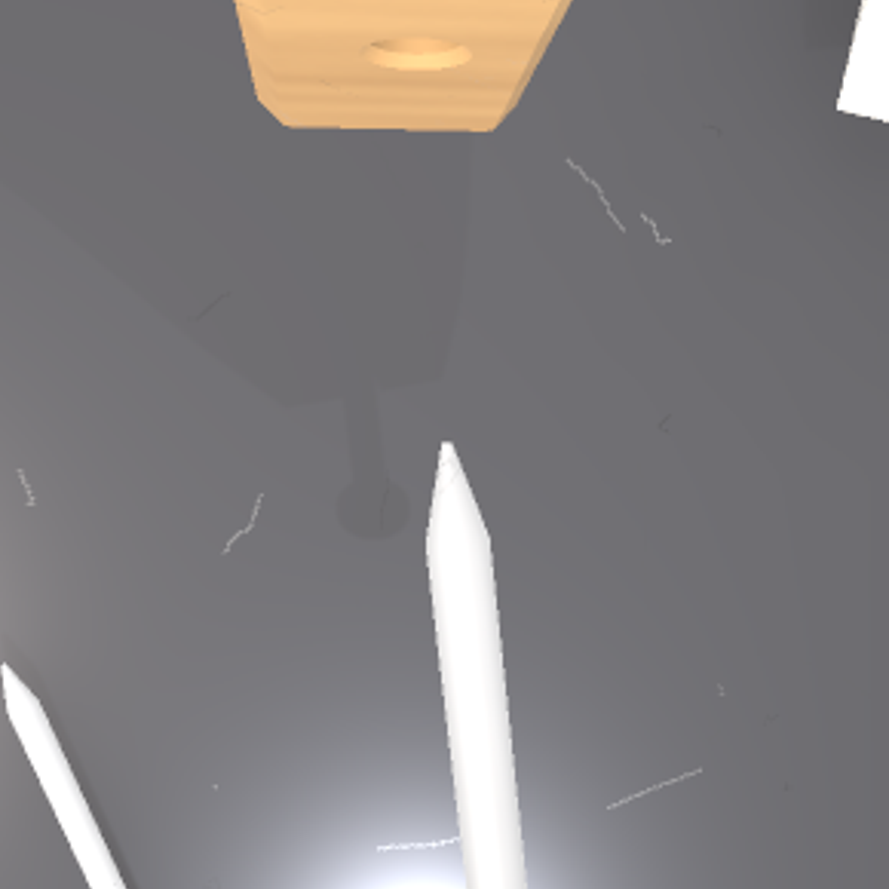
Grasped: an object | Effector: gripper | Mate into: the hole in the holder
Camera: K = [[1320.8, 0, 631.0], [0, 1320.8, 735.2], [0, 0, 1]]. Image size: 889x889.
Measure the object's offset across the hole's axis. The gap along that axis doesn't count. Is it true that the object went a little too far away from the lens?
Yes
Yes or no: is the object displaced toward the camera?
No
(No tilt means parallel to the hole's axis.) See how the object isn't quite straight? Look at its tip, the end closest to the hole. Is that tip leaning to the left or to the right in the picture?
Left
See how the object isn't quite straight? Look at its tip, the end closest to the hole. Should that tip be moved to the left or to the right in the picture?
Right
